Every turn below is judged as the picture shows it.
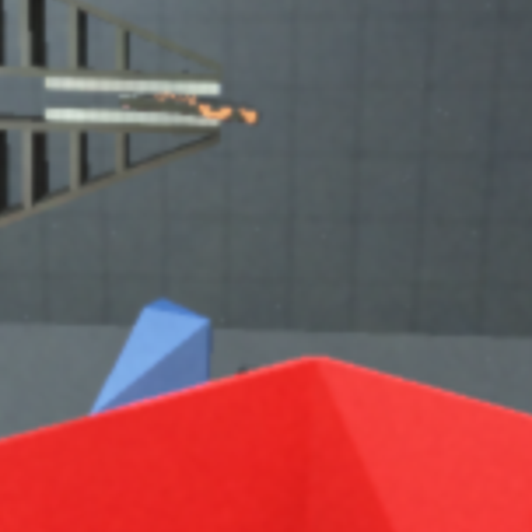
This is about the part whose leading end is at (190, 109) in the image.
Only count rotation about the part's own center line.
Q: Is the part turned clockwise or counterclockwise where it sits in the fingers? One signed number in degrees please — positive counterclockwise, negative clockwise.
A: -5
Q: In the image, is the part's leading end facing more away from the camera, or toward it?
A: Toward
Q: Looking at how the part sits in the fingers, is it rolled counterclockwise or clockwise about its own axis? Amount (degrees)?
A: Clockwise, 5 deg
